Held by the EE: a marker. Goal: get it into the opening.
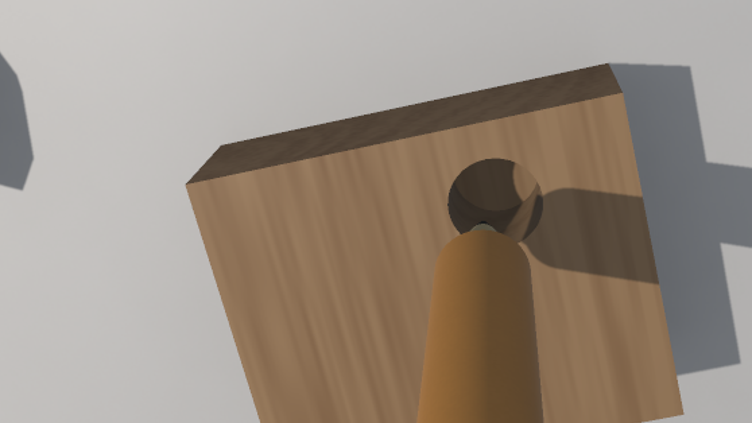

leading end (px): (483, 224)
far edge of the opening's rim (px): (494, 248)
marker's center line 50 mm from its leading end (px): (481, 354)
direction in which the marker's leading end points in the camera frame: [0.01, -0.31, 0.95]
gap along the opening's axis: 3.8 mm
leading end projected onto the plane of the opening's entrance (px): (483, 217)
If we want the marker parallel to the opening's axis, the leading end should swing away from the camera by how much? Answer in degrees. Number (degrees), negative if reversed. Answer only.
2.2
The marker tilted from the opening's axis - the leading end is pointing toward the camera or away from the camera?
toward
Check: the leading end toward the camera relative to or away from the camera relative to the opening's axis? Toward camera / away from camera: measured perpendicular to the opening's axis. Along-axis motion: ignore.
away
